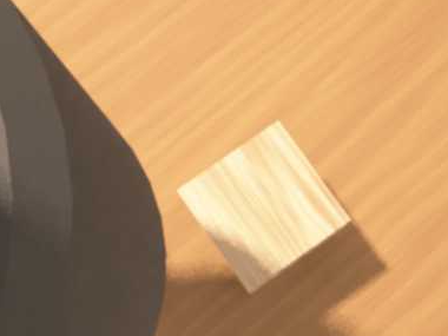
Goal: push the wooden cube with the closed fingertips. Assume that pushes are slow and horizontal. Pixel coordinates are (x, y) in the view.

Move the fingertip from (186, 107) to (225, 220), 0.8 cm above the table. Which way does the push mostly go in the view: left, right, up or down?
down

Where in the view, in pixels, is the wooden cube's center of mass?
(263, 214)

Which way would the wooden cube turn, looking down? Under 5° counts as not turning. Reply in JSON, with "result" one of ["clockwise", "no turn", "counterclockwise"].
{"result": "counterclockwise"}
